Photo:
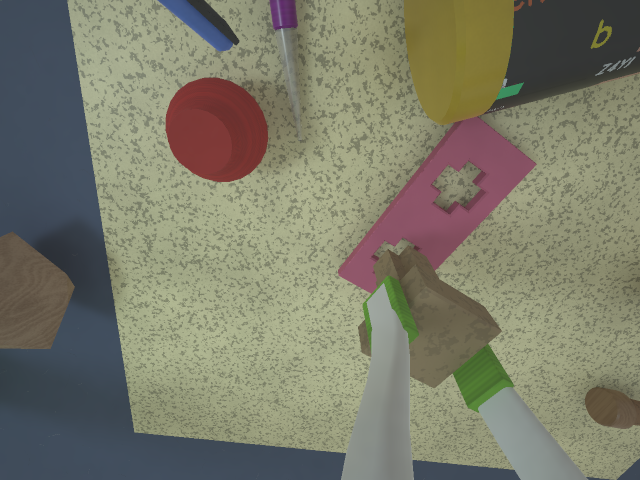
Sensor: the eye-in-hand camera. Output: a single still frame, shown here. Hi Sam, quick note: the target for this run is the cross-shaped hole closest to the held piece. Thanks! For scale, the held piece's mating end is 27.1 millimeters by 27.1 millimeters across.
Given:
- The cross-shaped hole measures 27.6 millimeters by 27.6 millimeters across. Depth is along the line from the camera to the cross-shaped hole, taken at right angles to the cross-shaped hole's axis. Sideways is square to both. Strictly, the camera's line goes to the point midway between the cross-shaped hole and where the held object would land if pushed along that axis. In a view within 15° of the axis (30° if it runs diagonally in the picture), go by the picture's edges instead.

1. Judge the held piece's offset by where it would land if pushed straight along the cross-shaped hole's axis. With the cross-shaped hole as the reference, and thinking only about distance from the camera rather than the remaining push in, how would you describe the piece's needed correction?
Further from the camera
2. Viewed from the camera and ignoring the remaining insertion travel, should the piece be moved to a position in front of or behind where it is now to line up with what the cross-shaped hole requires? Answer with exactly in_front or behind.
behind
